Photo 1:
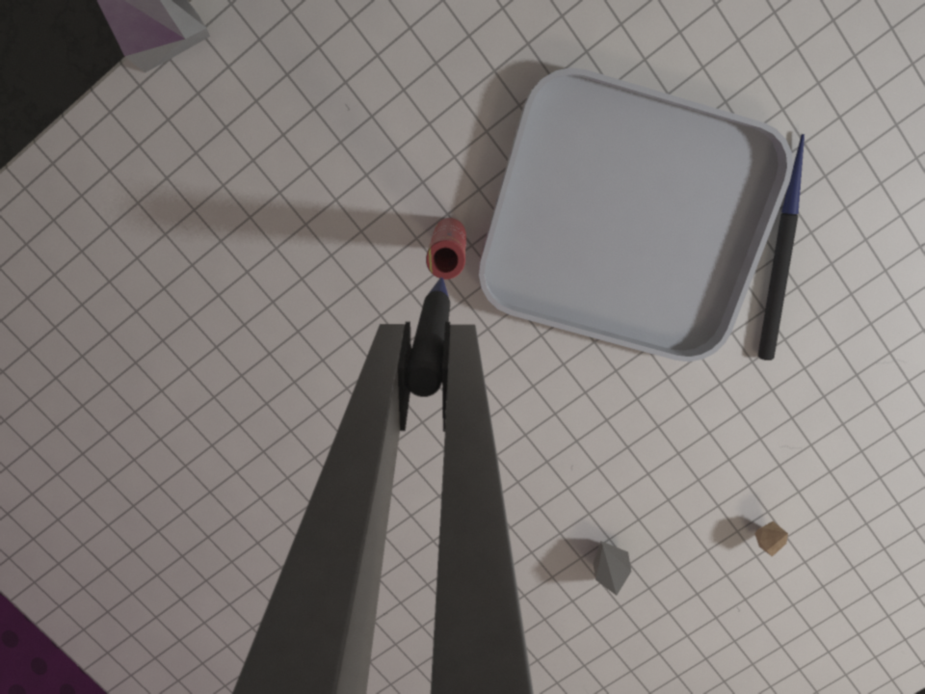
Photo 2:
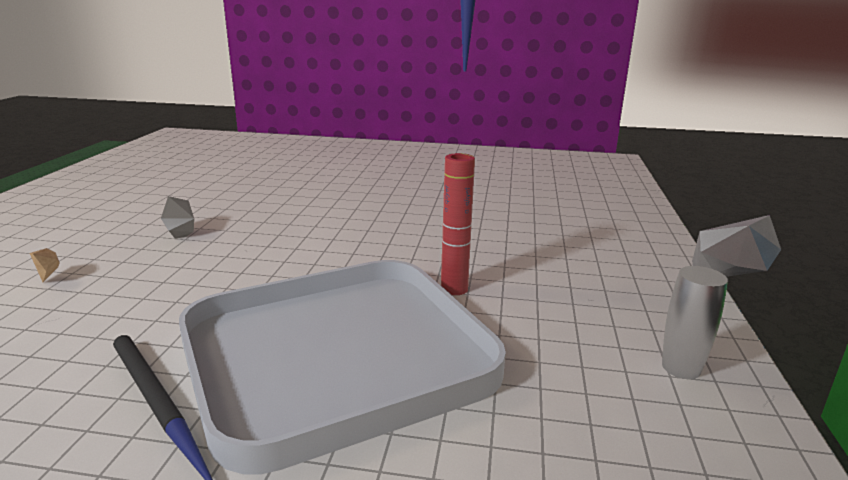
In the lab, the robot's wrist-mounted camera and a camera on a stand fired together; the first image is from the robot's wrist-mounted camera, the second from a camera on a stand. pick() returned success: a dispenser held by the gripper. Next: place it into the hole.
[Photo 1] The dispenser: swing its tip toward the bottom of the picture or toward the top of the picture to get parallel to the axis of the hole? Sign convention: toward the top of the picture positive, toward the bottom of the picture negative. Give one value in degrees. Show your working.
Tip at (441, 279)
50 mm back along its center line: (435, 314)
If it were straight, that would be at (435, 314)
The difference has a component of 0.4 px toward the bottom of the picture
At about 3.58 px/mm, that's 0.4 / 3.58 = 0.1 mm
Its tail end leans asin(0.1 / 50) = 0° that way
=> 0
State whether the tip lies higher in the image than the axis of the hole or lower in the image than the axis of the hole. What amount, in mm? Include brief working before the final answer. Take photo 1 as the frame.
Tip at (441, 279), hole at (445, 260)
Gap along the axis ≈ 42.0 mm
Pushed straight in, it lands at (444, 258)
Its miss has a component of 1.2 px toward the top of the picture
Scale that way ≈ 2.58 px/mm
Offset = 1.2 / 2.58 = 0.5 mm
=> 0.5 mm higher
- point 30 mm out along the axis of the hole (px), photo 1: (443, 274)
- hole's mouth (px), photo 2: (460, 156)
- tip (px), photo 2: (464, 71)
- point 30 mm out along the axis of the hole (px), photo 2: (462, 96)
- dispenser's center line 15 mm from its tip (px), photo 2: (466, 38)
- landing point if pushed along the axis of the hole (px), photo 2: (461, 157)
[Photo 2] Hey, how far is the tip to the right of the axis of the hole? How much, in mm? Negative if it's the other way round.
0.5
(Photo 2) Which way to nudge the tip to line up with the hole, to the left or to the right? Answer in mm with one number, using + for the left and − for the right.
0.5
